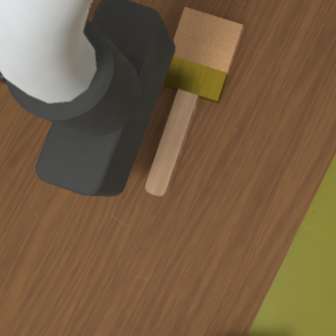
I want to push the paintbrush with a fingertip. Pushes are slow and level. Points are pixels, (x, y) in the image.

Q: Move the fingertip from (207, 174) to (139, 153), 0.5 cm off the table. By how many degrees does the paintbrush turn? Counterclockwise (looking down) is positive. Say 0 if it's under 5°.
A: -22
